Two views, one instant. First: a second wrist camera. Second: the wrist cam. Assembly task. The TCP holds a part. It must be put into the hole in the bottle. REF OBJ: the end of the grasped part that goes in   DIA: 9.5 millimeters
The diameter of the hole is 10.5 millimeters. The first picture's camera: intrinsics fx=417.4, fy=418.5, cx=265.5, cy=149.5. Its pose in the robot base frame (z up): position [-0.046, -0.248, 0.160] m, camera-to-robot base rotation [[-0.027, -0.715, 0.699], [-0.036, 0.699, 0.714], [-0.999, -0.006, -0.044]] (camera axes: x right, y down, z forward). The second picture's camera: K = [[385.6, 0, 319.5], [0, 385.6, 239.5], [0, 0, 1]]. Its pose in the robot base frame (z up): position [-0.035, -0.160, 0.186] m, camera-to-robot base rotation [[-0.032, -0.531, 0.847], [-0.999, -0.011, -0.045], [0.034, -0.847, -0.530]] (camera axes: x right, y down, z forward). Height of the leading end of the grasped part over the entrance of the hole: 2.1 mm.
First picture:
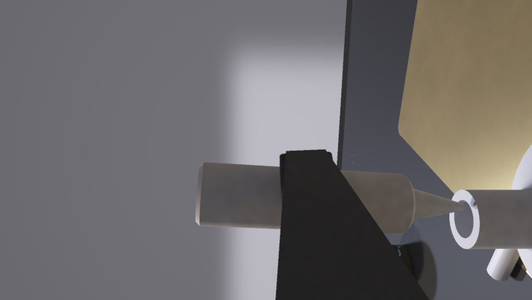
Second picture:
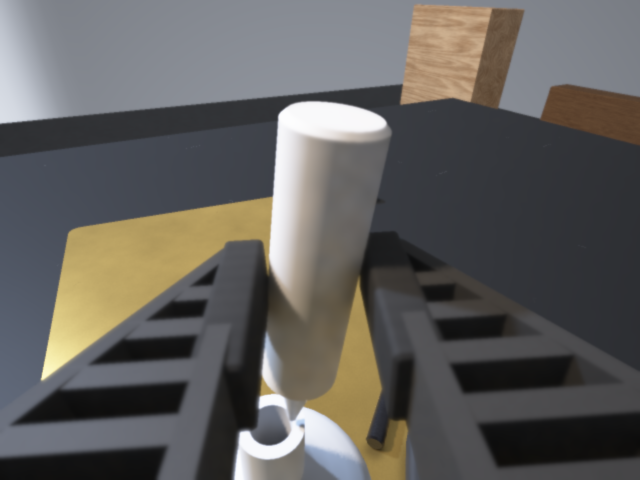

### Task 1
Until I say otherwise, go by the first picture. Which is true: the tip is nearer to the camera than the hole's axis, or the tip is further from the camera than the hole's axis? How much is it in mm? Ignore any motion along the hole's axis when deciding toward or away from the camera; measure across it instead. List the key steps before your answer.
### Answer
The first picture: tip at (462, 207), hole at (463, 218)
The second picture: tip at (292, 417), hole at (271, 424)
Let g be the gap along the axis, d the offset away from the first picture's camera, and s the offset downward in the first picture
s ≈ -3.2 mm
In the first picture it looks 0.0 mm out along the axis: 0.89 g + 0.46 d + 0.01 s = 0.0
In the second picture it looks 5.1 mm across the axis (right is positive): -0.73 d - 0.68 s = 5.1
Solving: g = 2.1 mm, d = -4.0 mm
=> 4.0 mm nearer

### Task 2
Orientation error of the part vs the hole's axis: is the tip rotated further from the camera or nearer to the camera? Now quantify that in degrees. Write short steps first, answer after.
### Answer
If it were straight, the part would be seen about 62° from end-on
It's seen about 58° from end-on
Its rear end leans 62 - 58 = 4° nearer to the camera, so its tip points further from the camera
=> 4 degrees further

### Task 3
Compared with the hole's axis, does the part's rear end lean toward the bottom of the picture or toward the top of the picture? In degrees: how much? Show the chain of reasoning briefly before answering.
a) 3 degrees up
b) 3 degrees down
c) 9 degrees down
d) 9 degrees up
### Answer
Tip at (462, 207)
50 mm back along its center line: (279, 197)
If it were straight, that would be at (278, 207)
The difference has a component of 8.9 px toward the top of the picture
At about 3.87 px/mm, that's 8.9 / 3.87 = 2.3 mm
Its rear end leans asin(2.3 / 50) = 3° that way, so its tip points toward the bottom of the picture
=> a

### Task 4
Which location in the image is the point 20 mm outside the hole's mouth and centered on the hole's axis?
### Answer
(392, 219)

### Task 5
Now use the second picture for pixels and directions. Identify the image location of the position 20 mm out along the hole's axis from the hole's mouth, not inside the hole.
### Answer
(267, 367)

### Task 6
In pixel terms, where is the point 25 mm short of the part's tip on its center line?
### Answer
(303, 344)

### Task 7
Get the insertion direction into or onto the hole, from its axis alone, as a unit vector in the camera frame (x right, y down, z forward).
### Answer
[-0.03, 0.85, 0.53]

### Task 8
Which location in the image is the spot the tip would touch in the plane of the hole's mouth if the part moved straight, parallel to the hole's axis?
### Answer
(292, 422)

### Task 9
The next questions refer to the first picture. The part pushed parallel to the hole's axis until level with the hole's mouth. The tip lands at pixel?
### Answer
(470, 207)
